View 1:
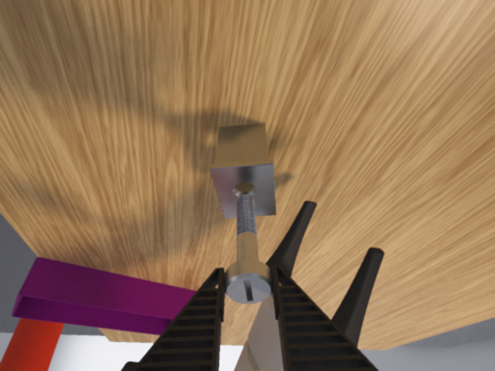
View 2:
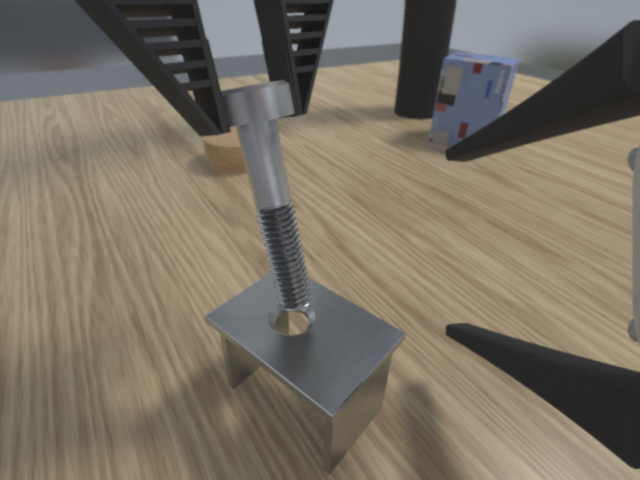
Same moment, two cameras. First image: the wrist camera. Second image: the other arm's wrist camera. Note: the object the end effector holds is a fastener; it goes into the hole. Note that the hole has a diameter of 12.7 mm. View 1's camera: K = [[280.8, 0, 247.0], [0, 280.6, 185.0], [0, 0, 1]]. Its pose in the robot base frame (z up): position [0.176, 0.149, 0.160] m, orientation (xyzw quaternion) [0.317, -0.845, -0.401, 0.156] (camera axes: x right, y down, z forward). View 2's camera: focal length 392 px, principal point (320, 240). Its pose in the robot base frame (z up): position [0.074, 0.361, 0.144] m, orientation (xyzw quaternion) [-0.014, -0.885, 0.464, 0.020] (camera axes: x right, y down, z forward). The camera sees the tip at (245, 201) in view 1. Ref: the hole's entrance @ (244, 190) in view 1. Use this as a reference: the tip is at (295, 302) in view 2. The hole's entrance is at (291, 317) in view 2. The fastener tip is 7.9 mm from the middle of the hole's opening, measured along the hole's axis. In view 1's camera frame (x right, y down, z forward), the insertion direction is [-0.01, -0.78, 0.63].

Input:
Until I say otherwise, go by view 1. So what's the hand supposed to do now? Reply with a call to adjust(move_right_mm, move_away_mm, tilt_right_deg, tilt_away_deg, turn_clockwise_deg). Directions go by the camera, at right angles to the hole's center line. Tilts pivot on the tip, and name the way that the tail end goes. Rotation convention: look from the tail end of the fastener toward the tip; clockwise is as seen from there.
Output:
adjust(-0.7, -1.7, -1, 17, 0)

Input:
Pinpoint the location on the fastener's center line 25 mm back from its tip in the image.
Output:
(246, 226)

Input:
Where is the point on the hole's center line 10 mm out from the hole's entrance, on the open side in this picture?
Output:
(244, 202)

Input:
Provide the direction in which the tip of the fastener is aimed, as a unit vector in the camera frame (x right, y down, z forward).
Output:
[-0.03, -0.56, 0.83]

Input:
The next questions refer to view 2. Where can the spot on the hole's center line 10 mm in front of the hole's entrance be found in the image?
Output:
(291, 296)

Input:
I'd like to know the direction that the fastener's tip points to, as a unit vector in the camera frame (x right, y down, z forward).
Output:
[0.17, 0.92, 0.36]

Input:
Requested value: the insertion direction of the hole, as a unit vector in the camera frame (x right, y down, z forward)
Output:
[-0.02, 0.82, 0.57]

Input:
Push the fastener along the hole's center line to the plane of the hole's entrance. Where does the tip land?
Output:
(296, 319)

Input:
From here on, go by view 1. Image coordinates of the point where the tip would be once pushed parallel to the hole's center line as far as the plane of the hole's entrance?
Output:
(245, 191)

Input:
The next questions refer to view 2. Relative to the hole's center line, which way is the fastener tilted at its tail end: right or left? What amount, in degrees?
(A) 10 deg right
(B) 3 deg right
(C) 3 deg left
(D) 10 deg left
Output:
D

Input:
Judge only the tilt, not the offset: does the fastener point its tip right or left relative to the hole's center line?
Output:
right

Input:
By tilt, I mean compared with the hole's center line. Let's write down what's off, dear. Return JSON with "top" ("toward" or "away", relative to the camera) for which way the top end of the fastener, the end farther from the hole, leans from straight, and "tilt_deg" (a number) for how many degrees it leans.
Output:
{"top": "away", "tilt_deg": 14}

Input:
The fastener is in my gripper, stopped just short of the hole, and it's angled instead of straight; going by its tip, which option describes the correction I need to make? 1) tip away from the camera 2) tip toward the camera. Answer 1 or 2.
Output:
1
